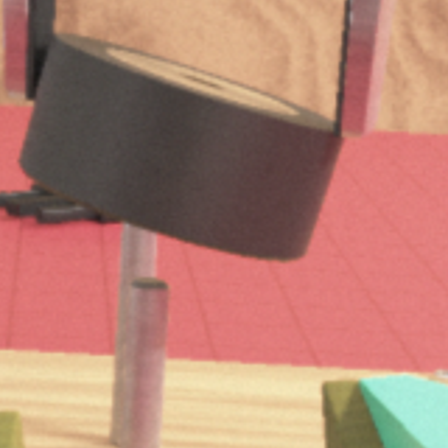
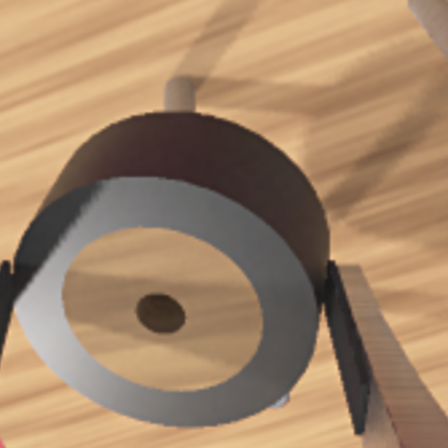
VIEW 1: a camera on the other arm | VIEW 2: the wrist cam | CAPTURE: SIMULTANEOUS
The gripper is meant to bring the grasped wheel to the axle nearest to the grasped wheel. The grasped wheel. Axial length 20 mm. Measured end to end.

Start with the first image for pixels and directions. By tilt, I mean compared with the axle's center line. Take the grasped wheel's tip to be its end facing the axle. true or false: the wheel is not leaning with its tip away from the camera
true
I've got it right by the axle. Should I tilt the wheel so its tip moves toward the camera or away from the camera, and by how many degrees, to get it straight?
Tip away from the camera, 2°
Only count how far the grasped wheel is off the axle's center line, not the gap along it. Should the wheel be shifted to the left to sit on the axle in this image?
Yes
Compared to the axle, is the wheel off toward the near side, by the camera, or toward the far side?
Toward the far side, 6.6 mm.
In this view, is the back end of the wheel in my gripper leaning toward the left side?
No
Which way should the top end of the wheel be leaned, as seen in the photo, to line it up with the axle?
Left
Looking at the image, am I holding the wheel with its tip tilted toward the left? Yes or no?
Yes
